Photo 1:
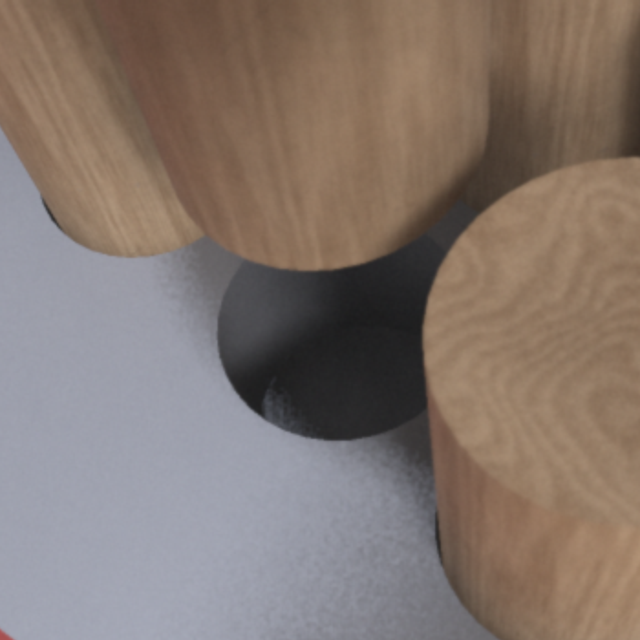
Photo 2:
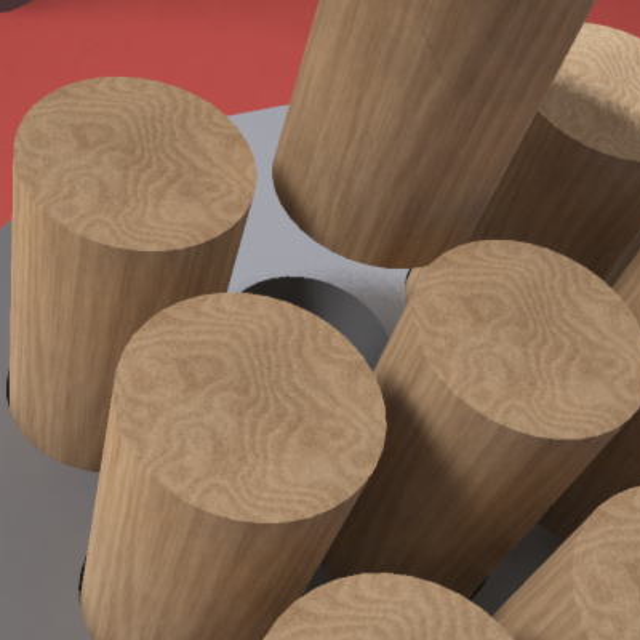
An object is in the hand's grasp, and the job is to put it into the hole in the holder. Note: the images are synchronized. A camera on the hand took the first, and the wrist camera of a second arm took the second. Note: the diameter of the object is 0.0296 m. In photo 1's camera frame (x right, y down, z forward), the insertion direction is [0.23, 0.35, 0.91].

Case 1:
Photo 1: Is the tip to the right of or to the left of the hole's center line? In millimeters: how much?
Right, 2.2 mm
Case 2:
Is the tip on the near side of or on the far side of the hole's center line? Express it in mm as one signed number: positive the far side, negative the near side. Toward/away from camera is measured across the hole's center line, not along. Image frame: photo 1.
+0.5
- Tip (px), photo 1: (322,127)
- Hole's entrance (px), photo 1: (341,322)
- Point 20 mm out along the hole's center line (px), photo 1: (322,240)
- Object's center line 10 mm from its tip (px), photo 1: (309,59)
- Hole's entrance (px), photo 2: (307,345)
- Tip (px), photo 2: (375,188)
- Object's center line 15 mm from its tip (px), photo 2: (409,102)
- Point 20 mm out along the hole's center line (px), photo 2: (338,267)
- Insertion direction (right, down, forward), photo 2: [-0.18, 0.52, 0.83]
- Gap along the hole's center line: 39.1 mm
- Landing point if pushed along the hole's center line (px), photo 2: (307,355)
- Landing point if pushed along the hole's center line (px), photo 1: (358,315)
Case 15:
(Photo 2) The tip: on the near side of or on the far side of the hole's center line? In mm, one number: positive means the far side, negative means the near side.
-2.1
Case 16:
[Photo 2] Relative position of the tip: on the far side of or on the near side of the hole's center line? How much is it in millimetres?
Near side, 2.1 mm
